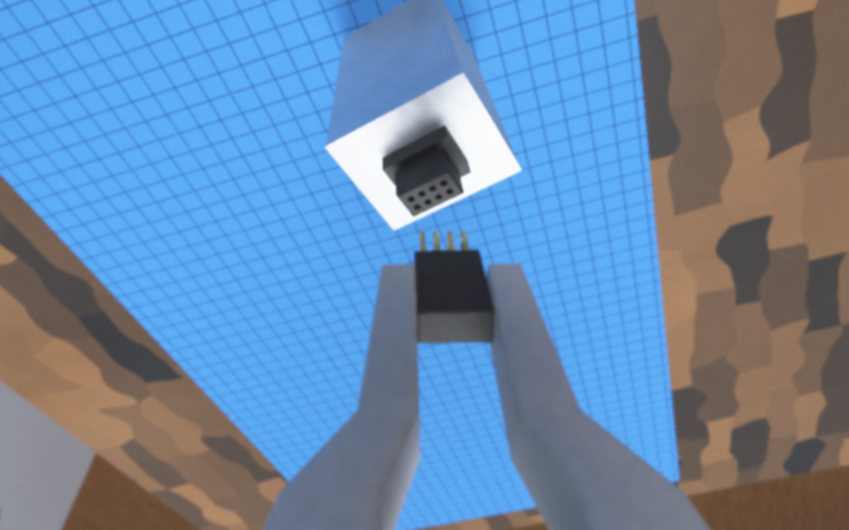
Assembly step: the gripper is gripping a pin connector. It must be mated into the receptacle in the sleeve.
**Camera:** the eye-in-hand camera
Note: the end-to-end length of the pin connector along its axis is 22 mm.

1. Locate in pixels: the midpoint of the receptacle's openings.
(430, 195)
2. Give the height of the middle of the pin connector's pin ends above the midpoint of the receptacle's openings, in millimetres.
11.0 mm
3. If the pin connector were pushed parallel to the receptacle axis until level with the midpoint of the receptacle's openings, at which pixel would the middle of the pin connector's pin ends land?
(436, 200)
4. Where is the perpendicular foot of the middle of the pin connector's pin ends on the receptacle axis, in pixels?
(435, 234)
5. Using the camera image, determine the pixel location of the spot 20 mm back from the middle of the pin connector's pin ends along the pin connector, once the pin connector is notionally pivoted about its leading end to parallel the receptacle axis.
(457, 335)
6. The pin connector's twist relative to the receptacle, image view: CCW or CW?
CW
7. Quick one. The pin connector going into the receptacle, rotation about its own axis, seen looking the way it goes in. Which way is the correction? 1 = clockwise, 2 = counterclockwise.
2
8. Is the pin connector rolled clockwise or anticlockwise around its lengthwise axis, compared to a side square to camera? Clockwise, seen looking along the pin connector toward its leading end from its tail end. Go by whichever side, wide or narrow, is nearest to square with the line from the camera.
clockwise
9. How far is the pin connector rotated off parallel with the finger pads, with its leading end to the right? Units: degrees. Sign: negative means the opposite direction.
-0.8
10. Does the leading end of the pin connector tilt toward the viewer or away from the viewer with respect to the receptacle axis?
away
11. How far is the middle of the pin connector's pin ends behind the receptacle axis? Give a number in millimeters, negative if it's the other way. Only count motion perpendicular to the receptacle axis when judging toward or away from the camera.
+1.5
